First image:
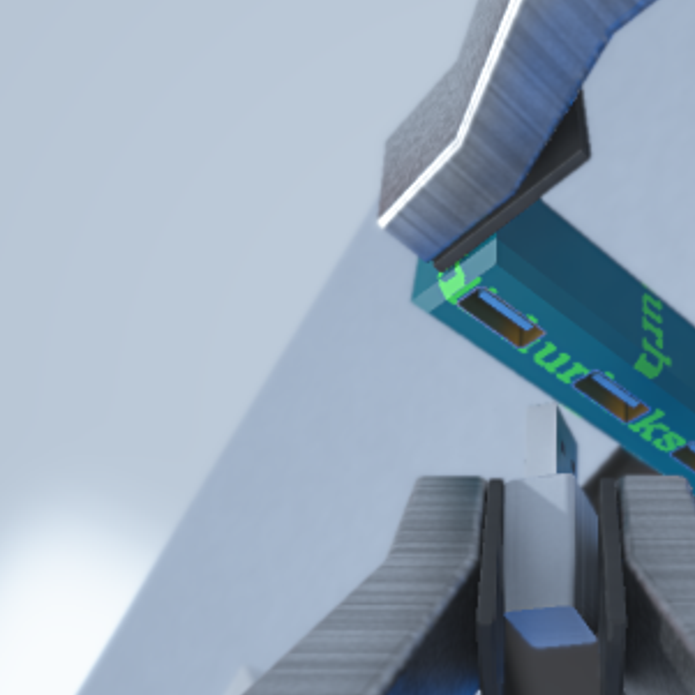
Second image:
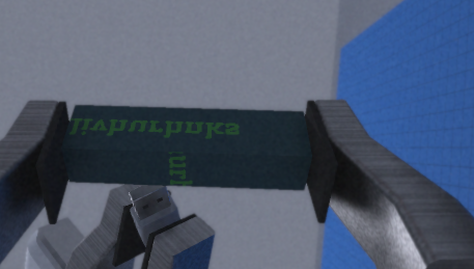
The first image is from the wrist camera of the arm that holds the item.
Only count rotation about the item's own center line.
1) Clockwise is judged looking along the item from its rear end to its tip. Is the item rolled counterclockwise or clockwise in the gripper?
counterclockwise

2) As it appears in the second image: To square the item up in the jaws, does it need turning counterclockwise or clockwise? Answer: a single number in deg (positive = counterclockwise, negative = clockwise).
+16.0

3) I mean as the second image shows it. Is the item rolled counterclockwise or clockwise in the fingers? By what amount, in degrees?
clockwise, 16.0 degrees

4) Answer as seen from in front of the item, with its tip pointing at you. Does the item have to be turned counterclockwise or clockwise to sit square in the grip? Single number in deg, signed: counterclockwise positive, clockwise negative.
+16.0
